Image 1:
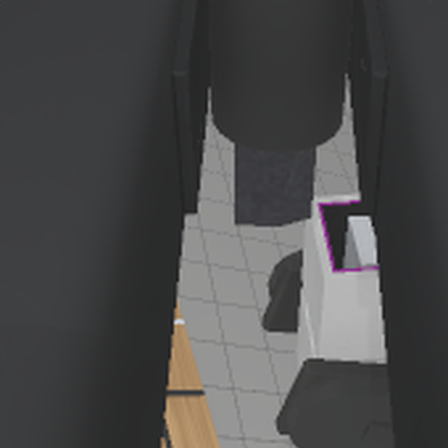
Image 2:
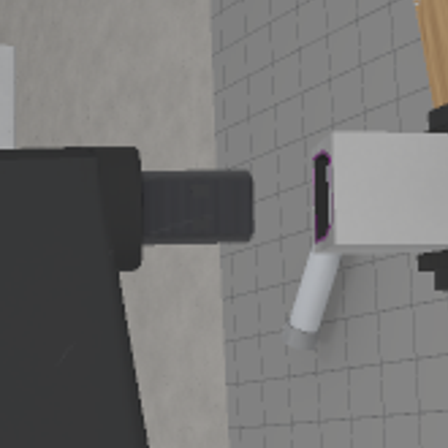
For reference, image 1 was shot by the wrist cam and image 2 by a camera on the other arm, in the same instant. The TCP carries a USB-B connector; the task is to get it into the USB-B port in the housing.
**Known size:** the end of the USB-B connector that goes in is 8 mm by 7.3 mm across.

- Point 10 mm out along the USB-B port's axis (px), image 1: [374, 162]
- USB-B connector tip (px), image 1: [273, 197]
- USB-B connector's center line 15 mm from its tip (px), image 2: [111, 208]
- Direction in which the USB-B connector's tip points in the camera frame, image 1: [-0.02, 0.83, 0.56]
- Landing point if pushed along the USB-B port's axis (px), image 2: [304, 205]
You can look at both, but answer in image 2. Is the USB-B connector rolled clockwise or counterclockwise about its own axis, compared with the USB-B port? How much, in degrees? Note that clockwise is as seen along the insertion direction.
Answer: Clockwise, 7.6°
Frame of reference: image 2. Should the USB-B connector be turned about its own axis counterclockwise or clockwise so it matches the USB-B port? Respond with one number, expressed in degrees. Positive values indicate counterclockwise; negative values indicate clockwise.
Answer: 7.6
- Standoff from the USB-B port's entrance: 6.2 mm
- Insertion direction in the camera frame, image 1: [-0.02, 0.83, 0.56]
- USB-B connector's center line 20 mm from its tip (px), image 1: [279, 32]
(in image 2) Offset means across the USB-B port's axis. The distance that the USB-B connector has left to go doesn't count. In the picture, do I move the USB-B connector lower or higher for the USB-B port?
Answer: Move it higher in the picture.
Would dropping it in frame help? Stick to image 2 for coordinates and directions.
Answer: No
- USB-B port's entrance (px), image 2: [322, 195]
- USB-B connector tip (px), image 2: [249, 206]
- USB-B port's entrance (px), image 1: [365, 233]
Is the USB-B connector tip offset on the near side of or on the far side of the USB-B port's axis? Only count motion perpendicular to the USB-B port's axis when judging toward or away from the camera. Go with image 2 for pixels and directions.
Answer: Far side
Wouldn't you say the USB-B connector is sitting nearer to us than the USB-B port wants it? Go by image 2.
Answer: No
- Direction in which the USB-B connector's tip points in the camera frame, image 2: [0.98, -0.03, 0.18]
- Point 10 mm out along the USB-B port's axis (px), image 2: [225, 195]
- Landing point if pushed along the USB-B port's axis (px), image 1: [271, 240]
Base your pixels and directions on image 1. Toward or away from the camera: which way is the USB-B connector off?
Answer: Toward the camera
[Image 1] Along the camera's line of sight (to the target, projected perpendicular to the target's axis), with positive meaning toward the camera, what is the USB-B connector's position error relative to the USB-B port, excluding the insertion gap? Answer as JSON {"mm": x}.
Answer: {"mm": 2.1}
